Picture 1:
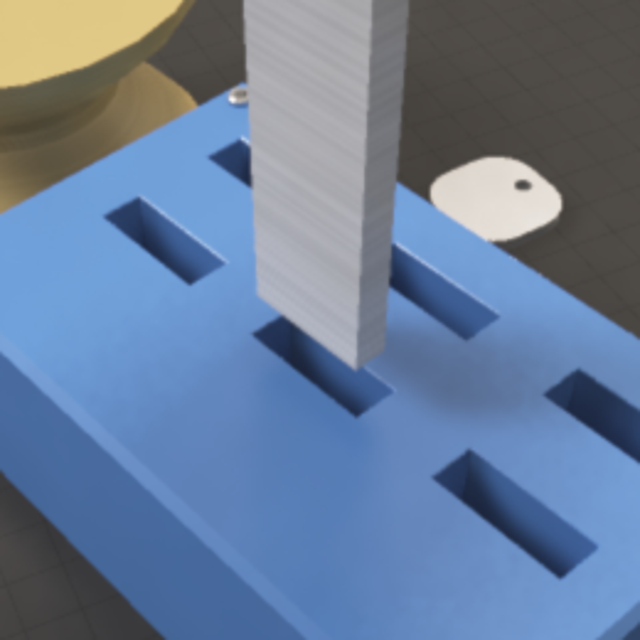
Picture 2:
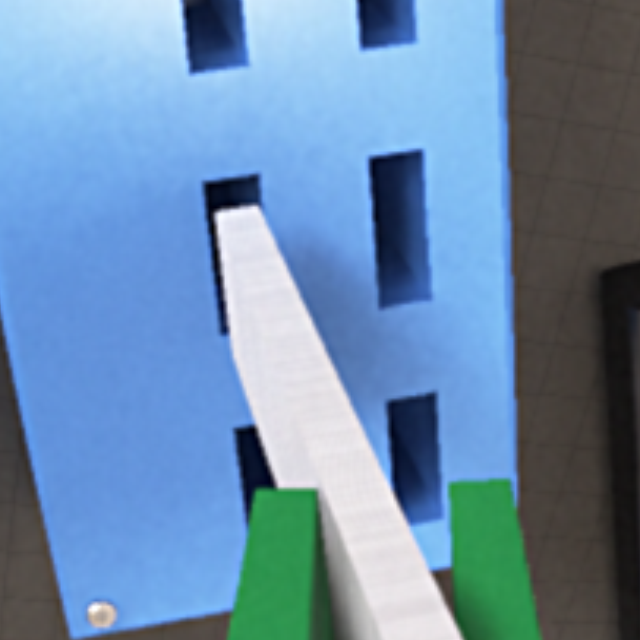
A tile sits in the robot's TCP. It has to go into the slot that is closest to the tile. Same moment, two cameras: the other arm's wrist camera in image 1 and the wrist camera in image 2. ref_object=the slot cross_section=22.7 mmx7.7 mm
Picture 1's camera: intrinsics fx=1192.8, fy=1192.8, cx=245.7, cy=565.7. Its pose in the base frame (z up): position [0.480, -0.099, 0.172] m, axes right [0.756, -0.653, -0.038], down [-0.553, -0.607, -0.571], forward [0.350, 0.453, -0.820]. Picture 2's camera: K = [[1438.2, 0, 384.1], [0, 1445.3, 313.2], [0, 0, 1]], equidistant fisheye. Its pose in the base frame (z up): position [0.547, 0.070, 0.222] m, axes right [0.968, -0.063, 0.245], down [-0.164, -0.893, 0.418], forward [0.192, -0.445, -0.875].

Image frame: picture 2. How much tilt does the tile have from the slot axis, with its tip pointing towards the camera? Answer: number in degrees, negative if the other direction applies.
0

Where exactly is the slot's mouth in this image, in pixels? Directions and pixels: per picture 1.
(321, 361)

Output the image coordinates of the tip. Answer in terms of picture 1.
(319, 323)

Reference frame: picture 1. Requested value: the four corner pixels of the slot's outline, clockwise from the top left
(251, 334), (289, 310), (395, 390), (356, 417)

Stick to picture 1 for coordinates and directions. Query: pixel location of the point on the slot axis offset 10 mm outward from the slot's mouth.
(322, 311)

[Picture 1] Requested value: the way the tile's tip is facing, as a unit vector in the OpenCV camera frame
[0.04, 0.57, 0.82]

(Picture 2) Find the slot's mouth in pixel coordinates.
(240, 256)

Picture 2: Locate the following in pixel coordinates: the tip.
(244, 281)

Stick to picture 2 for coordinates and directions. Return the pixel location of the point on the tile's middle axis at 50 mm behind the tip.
(323, 480)

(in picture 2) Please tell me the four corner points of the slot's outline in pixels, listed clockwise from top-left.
(202, 182), (259, 173), (275, 327), (221, 336)

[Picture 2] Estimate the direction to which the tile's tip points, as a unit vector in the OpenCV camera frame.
[-0.24, -0.41, 0.88]

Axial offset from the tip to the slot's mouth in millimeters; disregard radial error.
8.0 mm

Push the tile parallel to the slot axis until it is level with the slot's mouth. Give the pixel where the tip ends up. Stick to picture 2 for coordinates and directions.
(235, 257)

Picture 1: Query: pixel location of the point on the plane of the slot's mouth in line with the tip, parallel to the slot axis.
(318, 363)

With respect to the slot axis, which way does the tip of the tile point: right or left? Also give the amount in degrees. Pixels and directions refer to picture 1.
0°

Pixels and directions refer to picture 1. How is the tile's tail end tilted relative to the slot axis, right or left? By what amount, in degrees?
0°
